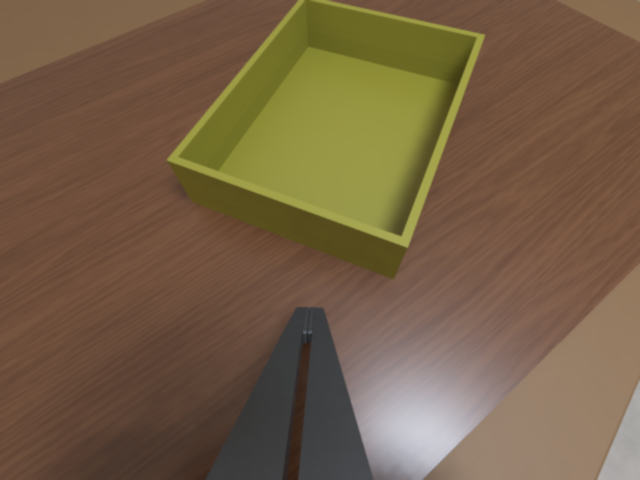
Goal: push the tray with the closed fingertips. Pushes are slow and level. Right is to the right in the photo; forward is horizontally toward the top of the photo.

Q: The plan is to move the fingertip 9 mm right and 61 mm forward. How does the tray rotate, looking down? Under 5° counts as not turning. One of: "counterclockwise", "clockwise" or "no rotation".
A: no rotation

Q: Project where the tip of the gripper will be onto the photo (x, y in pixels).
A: [328, 200]
